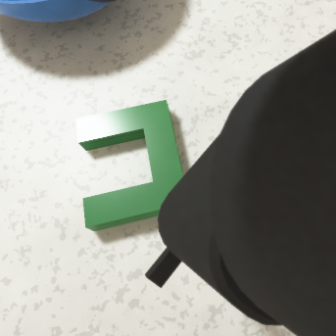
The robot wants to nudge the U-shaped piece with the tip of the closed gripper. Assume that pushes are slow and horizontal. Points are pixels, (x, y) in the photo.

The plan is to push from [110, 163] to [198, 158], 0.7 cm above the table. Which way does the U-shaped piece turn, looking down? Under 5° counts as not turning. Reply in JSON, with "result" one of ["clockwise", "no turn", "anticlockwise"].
{"result": "no turn"}
